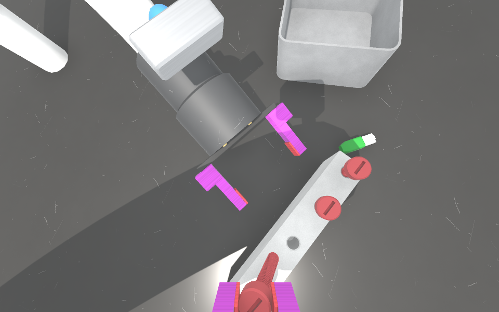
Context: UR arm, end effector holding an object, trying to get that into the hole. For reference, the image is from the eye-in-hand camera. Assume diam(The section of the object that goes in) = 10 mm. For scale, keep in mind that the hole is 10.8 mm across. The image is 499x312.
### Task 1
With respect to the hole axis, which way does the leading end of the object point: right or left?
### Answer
right
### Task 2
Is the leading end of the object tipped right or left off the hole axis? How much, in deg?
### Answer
right, 11 degrees
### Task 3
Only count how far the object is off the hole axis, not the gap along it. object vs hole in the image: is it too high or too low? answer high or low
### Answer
low
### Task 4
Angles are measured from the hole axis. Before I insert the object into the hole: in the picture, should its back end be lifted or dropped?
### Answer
Lifted
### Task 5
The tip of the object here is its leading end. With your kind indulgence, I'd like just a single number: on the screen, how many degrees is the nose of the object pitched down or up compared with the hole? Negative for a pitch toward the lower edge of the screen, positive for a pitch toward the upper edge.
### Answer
+7°
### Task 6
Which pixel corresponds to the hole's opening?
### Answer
(293, 243)
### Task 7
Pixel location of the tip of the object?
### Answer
(273, 257)
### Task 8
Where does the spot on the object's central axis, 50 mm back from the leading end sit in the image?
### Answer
(259, 292)
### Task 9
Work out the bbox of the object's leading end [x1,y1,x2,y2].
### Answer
[267, 252, 278, 263]
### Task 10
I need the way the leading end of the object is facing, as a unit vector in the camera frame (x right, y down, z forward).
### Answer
[0.27, 0.08, 0.96]
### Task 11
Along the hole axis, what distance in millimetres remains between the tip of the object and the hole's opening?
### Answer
Unclear when looking along the axis: probably 0 to 14 mm. A look from the side would help.
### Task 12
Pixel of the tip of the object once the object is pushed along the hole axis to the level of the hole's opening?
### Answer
(273, 255)
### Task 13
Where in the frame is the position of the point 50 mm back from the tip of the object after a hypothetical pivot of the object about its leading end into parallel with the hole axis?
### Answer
(274, 282)
